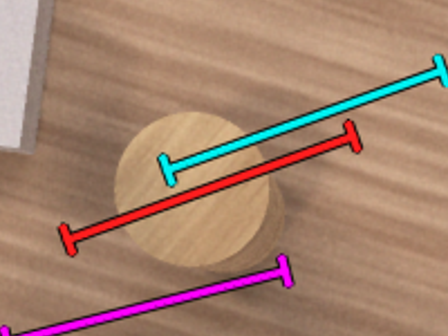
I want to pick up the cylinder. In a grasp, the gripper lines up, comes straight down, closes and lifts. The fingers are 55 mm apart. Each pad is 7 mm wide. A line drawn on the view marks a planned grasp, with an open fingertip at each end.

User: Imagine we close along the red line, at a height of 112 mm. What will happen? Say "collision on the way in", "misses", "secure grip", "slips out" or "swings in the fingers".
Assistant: secure grip
